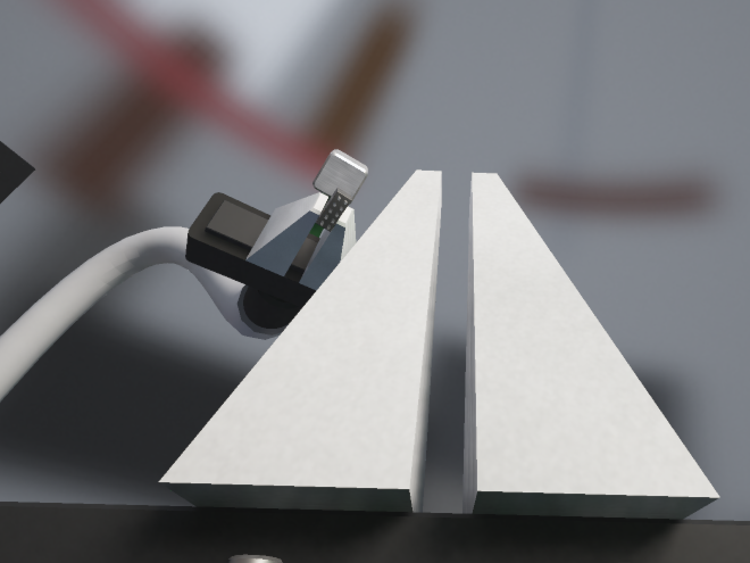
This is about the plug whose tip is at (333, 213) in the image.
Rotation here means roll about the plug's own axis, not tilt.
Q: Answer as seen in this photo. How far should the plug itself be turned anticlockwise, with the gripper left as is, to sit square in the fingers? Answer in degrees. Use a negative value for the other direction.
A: +6

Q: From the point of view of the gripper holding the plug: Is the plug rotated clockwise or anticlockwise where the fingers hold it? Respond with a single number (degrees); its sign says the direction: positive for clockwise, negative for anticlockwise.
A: -6

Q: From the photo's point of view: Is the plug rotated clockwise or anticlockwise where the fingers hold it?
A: clockwise

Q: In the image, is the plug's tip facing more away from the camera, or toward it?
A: toward

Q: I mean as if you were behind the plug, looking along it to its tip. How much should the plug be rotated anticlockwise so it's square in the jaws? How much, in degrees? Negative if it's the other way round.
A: -6
